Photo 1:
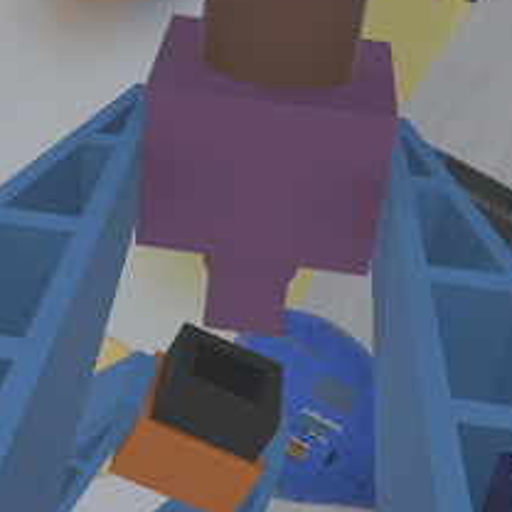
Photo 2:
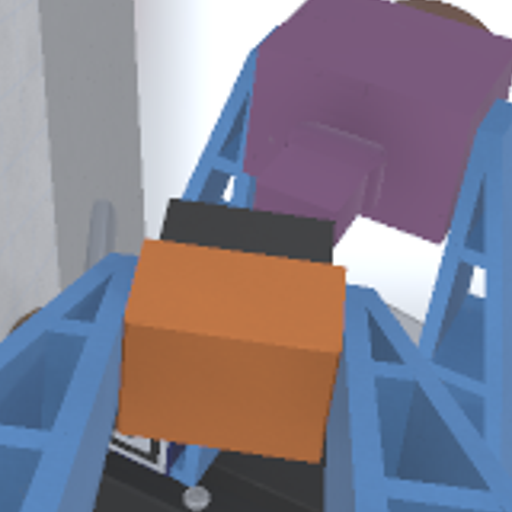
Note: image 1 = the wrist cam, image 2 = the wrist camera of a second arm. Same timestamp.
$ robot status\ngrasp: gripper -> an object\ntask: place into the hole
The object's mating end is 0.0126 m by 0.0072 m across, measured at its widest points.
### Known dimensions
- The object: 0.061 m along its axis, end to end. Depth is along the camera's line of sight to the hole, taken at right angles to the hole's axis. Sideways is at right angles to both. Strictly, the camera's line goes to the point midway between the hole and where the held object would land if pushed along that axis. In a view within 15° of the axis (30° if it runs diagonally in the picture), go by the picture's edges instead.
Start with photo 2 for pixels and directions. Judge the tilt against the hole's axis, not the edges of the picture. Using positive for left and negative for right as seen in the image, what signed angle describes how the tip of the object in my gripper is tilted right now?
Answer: 21°
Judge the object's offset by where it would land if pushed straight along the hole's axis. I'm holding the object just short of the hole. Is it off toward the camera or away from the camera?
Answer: It's off away from the camera.
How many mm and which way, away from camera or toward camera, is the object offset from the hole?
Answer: 6.1 mm away from the camera.
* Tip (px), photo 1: (243, 318)
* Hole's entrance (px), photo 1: (230, 372)
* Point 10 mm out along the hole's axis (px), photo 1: (256, 334)
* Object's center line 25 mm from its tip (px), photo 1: (259, 192)
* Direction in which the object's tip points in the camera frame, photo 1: [-0.11, 0.90, 0.43]
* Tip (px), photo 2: (292, 217)
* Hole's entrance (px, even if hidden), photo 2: (246, 256)
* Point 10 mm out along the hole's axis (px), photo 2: (253, 207)
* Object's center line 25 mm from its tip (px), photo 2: (359, 134)
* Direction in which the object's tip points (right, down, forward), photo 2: [-0.44, 0.47, -0.76]
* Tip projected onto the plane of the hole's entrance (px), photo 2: (283, 298)
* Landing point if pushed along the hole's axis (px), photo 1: (199, 386)
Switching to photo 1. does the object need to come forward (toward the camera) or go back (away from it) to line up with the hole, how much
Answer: back, 7.4 mm
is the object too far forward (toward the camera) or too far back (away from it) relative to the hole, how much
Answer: too far forward, 7.4 mm
